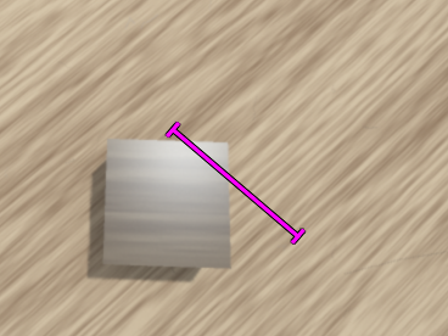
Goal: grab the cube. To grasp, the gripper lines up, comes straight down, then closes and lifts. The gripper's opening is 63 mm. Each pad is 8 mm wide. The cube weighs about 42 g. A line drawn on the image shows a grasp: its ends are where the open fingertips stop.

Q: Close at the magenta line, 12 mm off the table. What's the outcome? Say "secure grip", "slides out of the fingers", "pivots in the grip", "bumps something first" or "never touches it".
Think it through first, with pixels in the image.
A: Open fingertips: [172, 129] and [297, 236]
Way in: clear.
The fingers overlap it by 29 mm from their tips.
They meet a corner or a slope.
That's too steep for friction to hold.
Answer: slides out of the fingers
